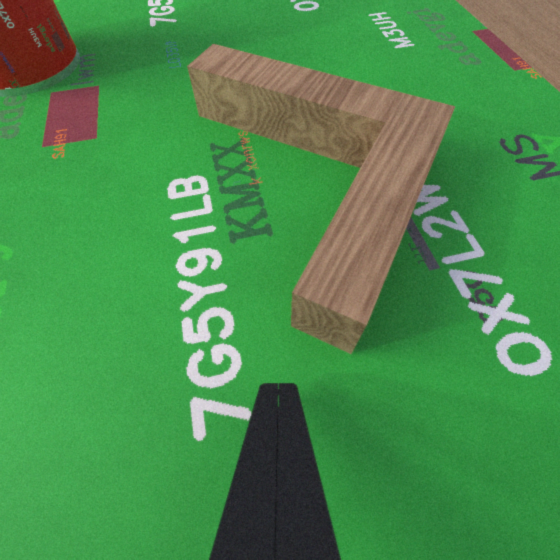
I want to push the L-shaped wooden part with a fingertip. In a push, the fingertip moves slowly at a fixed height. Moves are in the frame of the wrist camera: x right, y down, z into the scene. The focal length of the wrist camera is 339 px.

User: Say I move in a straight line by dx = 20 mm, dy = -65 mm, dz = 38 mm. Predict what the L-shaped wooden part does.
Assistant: It slides along with almost no turn.

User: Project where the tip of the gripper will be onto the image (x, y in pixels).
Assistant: [323, 219]
